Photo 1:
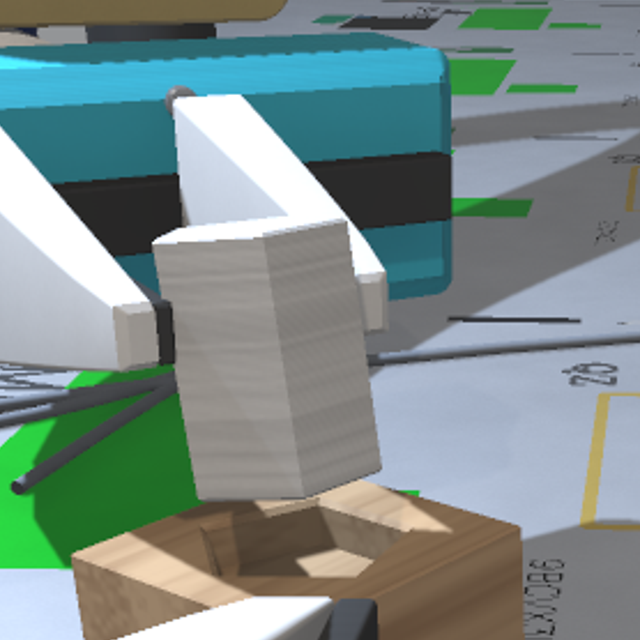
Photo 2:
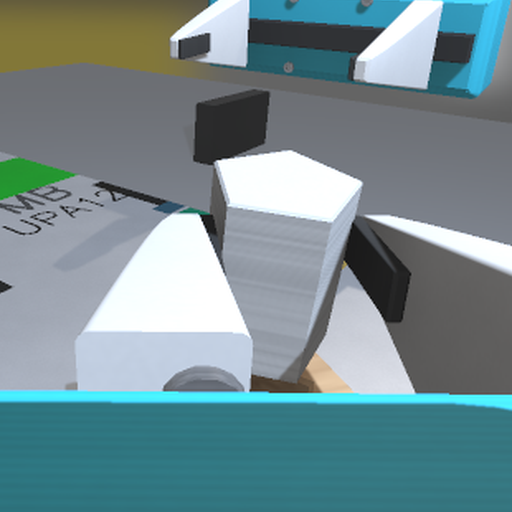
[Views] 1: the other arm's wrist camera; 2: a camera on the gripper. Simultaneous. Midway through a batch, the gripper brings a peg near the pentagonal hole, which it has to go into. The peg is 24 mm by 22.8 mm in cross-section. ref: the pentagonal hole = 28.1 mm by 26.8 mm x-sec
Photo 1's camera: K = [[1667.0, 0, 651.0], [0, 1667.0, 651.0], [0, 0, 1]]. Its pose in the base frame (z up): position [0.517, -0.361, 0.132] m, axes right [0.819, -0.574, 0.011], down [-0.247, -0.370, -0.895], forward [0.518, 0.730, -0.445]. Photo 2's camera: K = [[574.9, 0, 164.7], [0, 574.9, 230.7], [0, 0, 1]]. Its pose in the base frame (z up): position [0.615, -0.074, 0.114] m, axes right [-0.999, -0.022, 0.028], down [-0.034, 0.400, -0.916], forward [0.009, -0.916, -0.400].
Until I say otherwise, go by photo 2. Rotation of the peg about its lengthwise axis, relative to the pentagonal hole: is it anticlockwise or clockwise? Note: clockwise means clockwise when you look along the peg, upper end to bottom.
clockwise

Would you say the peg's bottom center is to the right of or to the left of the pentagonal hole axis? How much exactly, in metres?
right, 0.002 m

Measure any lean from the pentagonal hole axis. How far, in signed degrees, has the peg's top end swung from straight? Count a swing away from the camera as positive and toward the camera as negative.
-8°

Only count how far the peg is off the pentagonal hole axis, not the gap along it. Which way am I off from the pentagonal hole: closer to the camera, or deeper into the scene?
Deeper into the scene.

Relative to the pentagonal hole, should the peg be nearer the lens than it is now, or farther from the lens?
Nearer

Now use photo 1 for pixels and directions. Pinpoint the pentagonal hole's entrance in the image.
x=301, y=538

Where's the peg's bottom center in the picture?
x=287, y=481

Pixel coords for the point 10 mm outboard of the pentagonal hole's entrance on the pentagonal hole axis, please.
x=295, y=469

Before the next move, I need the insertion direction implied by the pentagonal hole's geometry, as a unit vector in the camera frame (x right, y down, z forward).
[-0.01, 0.90, 0.45]

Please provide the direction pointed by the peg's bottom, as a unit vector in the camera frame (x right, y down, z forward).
[0.08, 0.94, 0.34]

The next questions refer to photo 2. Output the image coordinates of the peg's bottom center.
x=259, y=337

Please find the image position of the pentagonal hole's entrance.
x=240, y=397

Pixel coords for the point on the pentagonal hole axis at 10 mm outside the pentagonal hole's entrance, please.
x=245, y=353

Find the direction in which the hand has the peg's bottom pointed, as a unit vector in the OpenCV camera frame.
[-0.04, 0.85, 0.53]

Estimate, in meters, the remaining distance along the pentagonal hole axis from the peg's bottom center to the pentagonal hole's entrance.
0.010 m

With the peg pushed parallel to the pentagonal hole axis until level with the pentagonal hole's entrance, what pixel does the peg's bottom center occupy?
x=254, y=382

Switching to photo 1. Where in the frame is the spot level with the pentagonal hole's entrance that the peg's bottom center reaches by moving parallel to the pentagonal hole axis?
x=293, y=554

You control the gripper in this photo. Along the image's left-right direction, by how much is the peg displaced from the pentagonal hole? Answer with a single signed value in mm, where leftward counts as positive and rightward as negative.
+1 mm
